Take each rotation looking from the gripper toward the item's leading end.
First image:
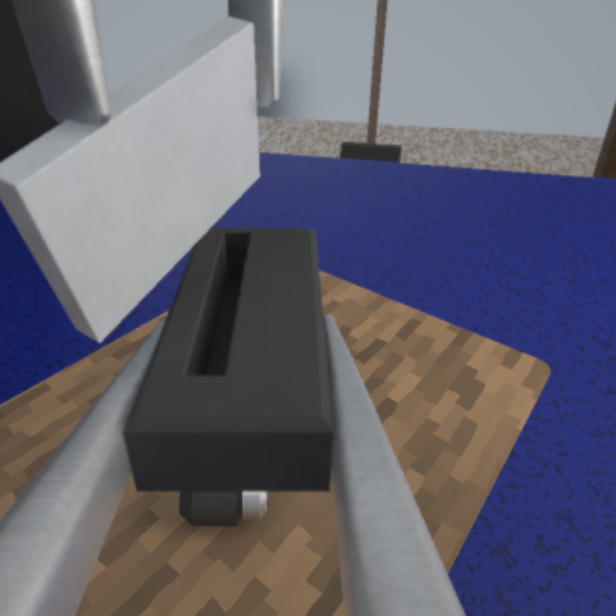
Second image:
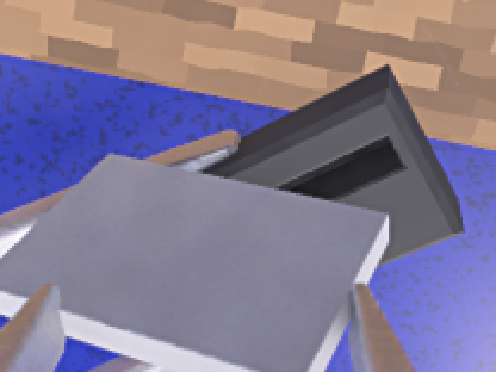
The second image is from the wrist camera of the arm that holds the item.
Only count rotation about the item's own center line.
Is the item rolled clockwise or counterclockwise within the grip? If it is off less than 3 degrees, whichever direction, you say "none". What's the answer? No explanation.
counterclockwise
